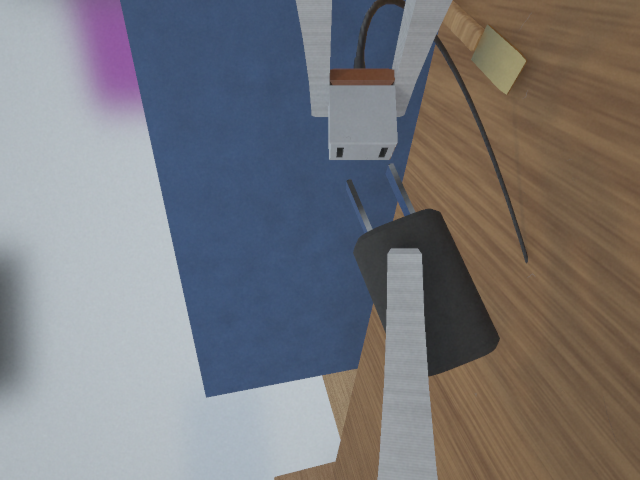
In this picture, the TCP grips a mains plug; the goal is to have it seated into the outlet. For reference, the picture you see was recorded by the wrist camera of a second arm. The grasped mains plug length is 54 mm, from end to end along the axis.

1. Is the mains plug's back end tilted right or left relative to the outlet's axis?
right

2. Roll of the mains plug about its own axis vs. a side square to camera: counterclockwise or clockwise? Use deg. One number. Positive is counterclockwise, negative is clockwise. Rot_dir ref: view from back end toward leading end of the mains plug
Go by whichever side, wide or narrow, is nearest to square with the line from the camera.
-13

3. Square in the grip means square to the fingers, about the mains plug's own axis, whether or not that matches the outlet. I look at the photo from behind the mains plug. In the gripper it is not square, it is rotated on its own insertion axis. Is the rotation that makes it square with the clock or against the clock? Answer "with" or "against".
against

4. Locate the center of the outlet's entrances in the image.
(361, 152)

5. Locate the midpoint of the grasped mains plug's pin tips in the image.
(368, 175)

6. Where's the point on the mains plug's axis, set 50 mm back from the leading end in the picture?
(441, 342)

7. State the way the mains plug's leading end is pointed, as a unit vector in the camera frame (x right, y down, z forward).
[-0.36, -0.91, 0.20]

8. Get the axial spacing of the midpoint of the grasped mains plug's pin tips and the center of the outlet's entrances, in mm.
7.1 mm

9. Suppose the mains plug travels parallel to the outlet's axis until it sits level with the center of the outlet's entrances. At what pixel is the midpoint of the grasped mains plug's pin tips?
(367, 152)
